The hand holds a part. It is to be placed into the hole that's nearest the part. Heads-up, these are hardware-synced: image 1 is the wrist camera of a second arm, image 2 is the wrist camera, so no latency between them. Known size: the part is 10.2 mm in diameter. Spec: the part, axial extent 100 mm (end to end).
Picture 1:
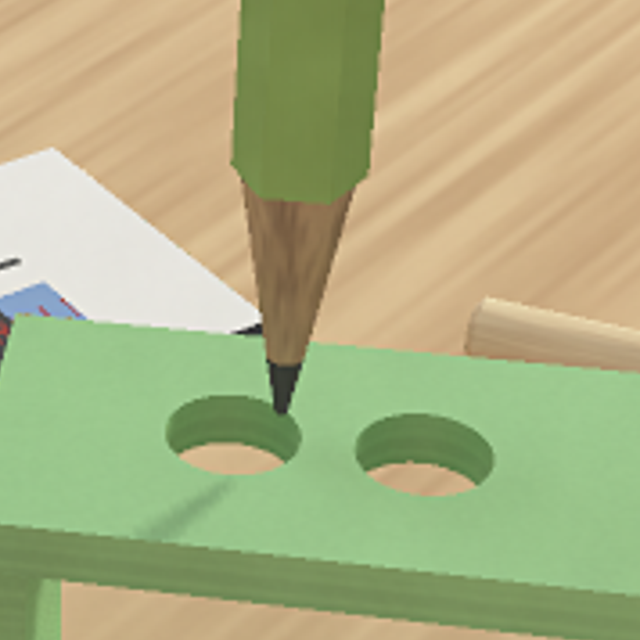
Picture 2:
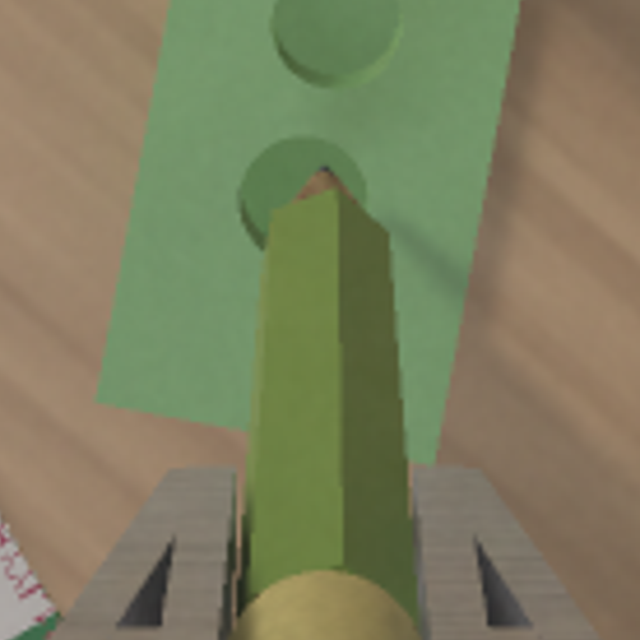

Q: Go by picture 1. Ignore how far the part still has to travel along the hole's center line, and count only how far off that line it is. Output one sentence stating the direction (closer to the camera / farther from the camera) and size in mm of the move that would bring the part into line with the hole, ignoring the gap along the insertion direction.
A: Move it 1 mm farther from the camera.

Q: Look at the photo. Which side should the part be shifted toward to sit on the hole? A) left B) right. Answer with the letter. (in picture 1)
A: A
